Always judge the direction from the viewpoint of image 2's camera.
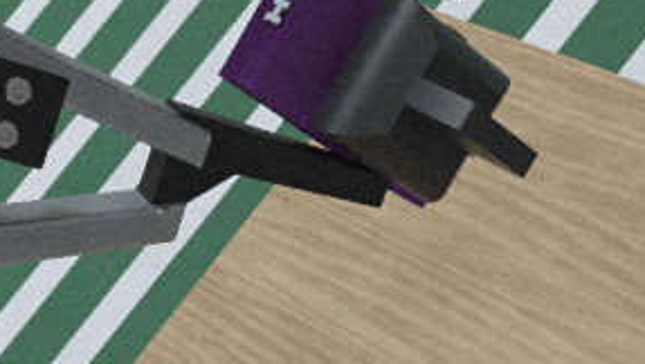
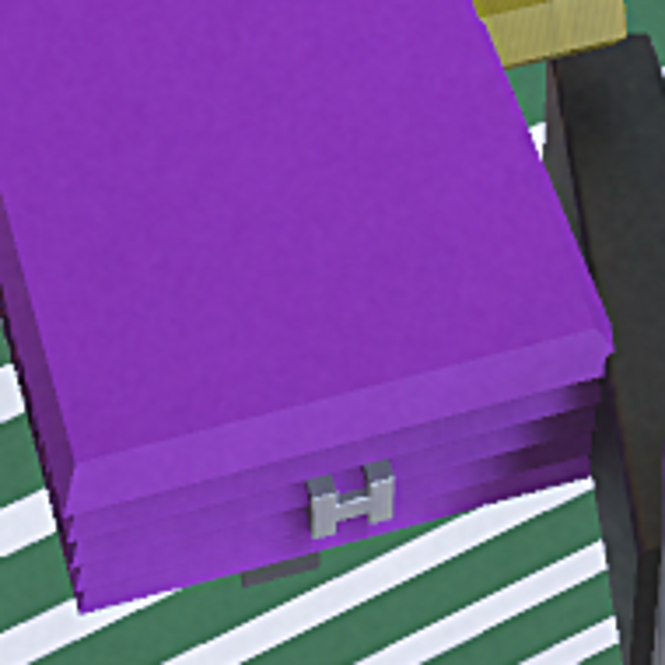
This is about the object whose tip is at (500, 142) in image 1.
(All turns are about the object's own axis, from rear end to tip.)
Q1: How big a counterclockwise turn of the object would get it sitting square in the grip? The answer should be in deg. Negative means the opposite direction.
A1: -14.3
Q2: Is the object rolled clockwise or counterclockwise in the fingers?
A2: Counterclockwise
